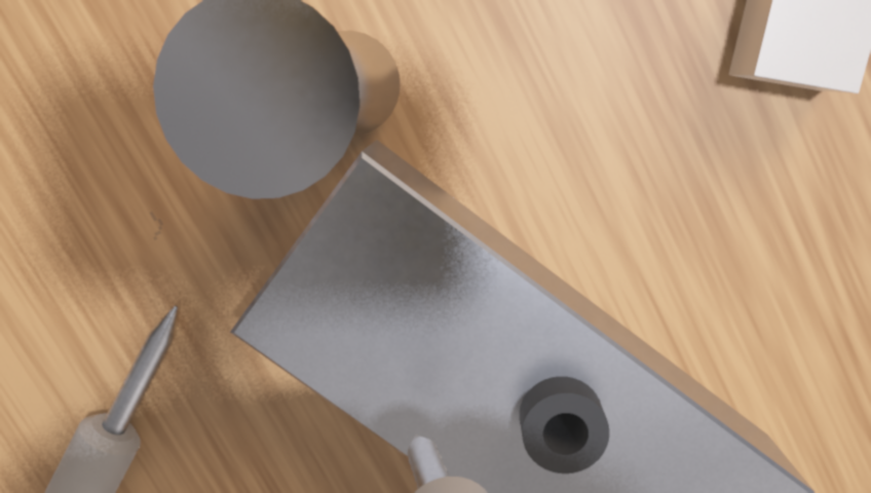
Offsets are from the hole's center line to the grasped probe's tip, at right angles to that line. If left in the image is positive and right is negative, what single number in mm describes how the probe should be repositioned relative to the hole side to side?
-26.8 mm
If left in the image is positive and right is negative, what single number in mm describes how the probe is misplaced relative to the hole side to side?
+26.8 mm
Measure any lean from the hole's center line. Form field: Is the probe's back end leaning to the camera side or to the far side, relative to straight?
The back end leans 4° to the camera side.
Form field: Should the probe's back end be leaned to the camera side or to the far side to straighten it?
The back end should be leaned 4° to the far side.
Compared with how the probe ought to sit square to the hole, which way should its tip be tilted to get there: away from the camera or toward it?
Toward it
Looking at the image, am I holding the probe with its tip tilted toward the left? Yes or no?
Yes
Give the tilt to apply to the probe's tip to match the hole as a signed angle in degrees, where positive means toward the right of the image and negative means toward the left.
+11°
